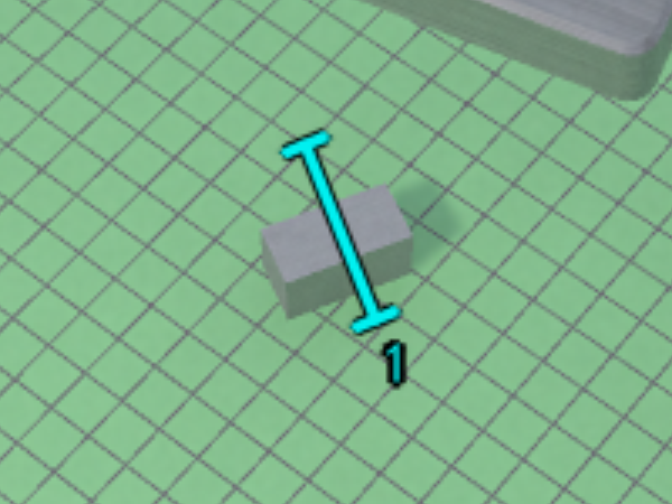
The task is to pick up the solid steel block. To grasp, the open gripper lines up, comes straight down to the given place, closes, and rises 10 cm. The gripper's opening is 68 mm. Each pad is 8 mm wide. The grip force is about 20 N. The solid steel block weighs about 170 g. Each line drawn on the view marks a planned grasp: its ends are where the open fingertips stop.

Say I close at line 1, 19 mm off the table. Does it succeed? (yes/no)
yes
